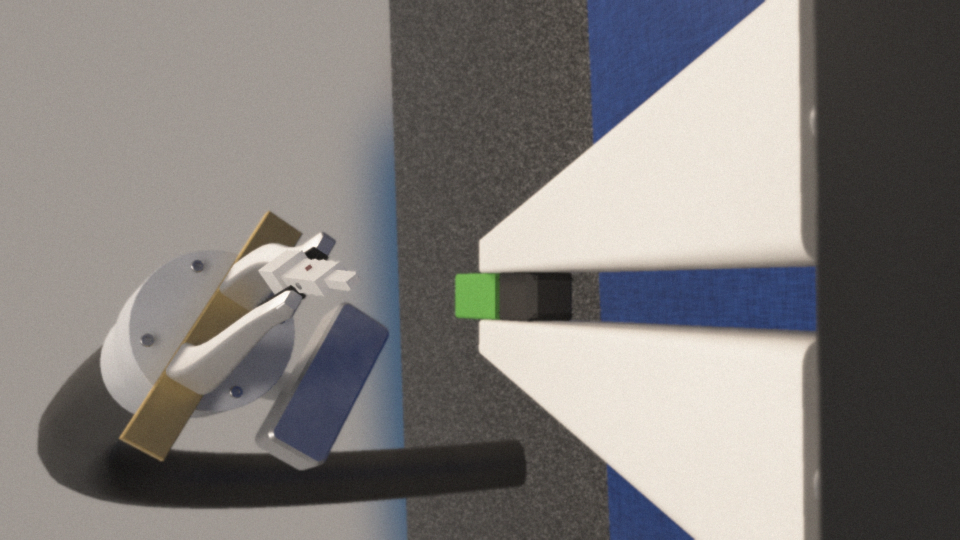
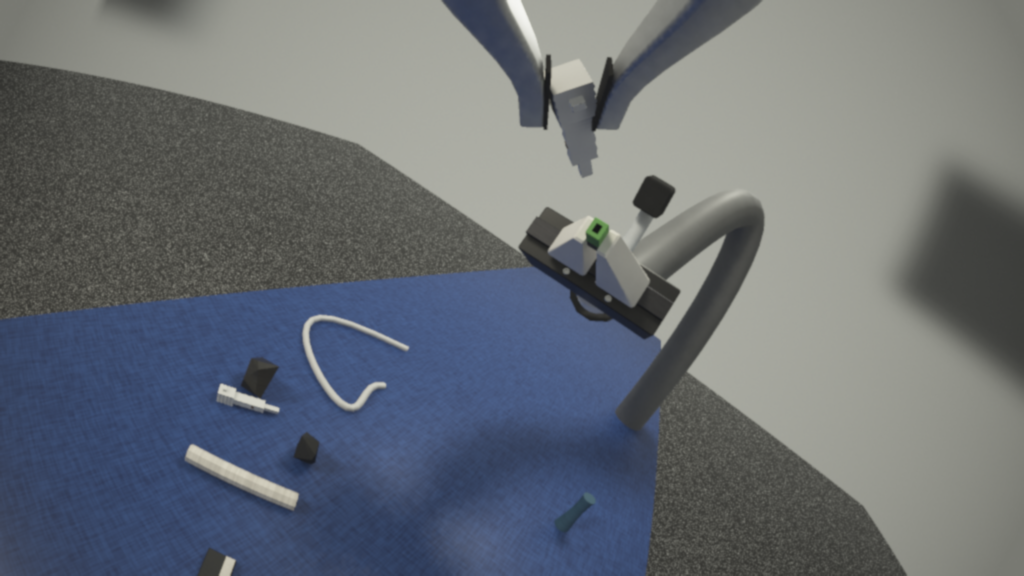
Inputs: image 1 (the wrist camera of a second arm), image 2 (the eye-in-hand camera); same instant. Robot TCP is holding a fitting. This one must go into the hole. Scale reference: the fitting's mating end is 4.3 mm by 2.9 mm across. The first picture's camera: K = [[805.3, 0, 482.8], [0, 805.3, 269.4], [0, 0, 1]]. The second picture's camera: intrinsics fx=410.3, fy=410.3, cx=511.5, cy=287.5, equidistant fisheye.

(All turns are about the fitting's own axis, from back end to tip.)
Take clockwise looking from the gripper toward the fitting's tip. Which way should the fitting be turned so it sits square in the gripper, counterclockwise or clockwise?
clockwise
